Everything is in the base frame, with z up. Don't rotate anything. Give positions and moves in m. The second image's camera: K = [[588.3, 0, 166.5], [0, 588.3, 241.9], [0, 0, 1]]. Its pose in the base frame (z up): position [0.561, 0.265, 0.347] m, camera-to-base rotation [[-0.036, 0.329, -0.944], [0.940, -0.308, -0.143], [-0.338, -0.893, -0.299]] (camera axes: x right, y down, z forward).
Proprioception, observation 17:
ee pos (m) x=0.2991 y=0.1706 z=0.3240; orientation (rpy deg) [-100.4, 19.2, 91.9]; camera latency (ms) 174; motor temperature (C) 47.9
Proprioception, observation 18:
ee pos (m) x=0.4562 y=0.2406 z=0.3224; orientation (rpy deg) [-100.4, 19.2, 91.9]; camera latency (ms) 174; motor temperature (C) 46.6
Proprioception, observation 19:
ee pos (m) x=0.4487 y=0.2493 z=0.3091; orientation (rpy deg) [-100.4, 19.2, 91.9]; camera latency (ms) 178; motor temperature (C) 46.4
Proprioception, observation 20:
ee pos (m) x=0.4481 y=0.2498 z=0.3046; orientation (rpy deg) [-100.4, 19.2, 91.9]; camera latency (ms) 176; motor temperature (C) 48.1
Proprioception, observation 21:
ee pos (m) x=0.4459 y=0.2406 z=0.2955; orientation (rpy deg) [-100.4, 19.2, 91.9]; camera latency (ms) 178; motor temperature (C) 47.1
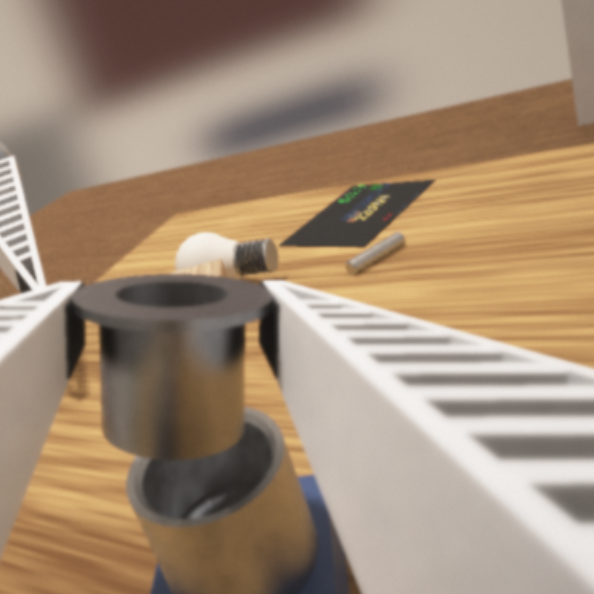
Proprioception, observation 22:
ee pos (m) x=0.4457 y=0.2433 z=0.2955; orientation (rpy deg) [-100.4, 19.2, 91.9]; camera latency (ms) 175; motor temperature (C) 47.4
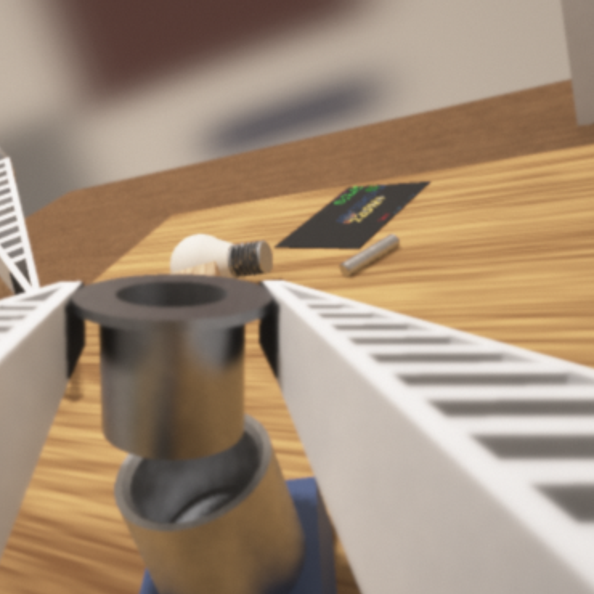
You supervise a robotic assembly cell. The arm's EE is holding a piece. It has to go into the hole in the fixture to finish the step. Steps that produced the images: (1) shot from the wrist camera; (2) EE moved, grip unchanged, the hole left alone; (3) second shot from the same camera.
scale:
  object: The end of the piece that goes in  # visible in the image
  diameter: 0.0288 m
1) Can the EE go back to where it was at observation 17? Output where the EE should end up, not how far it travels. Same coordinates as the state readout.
x=0.2991 y=0.1706 z=0.3240

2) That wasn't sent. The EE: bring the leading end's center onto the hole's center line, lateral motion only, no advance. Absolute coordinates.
x=0.4429 y=0.2430 z=0.2955
